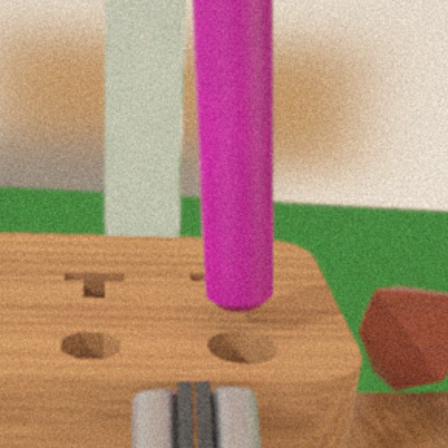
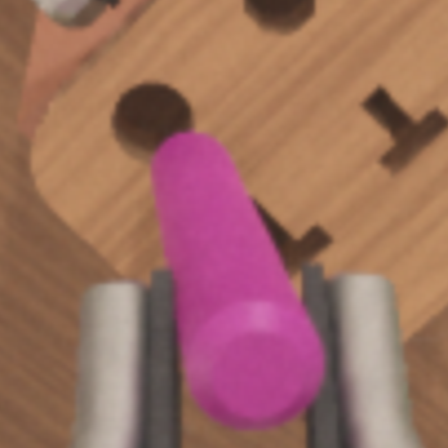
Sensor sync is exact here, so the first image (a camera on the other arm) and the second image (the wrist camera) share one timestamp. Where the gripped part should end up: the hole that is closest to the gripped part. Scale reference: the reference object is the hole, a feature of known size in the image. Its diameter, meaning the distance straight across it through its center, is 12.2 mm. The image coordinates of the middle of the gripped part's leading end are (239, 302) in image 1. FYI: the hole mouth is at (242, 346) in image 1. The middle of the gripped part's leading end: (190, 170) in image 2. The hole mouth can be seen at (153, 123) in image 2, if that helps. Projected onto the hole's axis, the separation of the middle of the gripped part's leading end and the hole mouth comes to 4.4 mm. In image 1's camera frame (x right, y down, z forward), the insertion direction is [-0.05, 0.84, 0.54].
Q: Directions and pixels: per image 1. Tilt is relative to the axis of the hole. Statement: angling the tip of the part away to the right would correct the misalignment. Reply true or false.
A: false
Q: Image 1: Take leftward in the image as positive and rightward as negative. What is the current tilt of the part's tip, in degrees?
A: -6°
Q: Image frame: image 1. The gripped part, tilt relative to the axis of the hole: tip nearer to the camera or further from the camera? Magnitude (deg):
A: 0°
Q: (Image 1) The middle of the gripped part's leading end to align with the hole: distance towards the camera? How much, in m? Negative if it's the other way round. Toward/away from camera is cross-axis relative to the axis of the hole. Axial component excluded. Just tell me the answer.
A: 0.0080
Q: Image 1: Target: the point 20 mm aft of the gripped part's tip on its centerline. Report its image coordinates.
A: (236, 189)
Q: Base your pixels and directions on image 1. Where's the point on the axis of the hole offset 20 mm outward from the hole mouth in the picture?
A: (252, 233)
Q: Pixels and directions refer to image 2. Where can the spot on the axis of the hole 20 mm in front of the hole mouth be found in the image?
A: (145, 156)
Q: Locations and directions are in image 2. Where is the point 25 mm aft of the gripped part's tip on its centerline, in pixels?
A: (203, 209)
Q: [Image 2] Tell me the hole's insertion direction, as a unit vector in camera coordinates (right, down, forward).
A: [-0.02, -0.37, 0.93]
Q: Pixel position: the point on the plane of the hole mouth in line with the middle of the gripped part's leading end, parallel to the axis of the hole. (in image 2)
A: (191, 162)
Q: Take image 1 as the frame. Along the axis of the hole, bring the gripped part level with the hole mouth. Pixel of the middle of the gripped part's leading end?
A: (237, 325)
